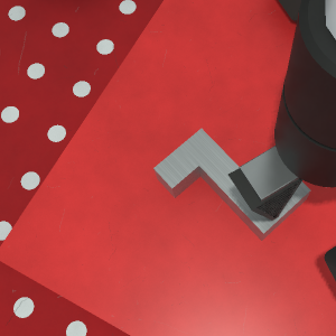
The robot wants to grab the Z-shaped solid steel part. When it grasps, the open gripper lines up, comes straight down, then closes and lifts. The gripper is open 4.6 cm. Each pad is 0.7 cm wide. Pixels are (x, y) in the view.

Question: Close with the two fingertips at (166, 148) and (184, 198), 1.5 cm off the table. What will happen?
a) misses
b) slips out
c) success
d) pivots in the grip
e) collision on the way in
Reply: d
